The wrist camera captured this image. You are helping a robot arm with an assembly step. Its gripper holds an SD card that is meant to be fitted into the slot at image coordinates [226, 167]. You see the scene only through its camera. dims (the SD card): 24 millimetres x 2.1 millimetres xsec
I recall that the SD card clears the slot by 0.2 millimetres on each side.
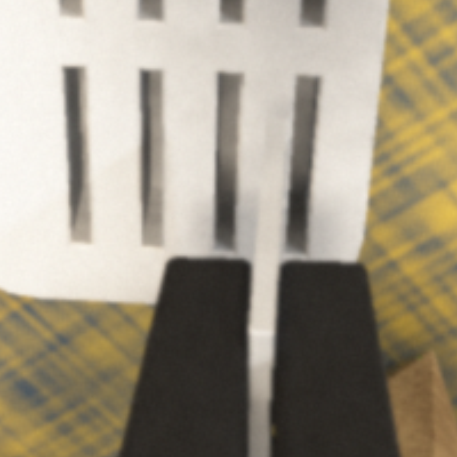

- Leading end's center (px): (273, 209)
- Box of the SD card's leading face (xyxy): [261, 117, 287, 294]
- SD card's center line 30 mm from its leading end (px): (259, 413)
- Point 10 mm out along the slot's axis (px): (221, 220)
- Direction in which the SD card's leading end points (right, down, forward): [0.10, -0.65, 0.75]
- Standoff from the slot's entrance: 10 mm
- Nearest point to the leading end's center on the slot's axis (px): (221, 220)
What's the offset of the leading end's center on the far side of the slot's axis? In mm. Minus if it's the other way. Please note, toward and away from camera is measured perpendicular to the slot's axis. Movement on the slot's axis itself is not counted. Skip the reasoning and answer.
-2
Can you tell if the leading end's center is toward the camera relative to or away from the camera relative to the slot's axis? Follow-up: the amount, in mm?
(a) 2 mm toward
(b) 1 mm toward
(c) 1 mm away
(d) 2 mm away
a
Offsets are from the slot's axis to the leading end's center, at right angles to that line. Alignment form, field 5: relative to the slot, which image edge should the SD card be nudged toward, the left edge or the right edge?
Left edge
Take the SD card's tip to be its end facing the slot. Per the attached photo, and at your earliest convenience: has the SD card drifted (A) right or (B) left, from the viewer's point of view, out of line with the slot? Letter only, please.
A
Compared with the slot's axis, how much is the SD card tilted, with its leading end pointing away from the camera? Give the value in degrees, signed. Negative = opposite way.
-2
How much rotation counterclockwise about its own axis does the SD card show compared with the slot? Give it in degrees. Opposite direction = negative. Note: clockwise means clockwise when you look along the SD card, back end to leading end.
1
